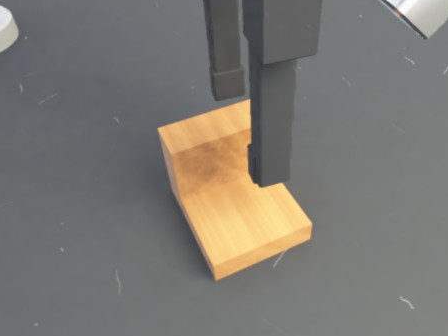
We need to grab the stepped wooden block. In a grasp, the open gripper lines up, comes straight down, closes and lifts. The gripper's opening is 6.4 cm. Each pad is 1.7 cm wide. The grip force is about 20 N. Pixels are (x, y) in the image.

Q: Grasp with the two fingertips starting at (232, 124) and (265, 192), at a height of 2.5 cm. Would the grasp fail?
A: No.
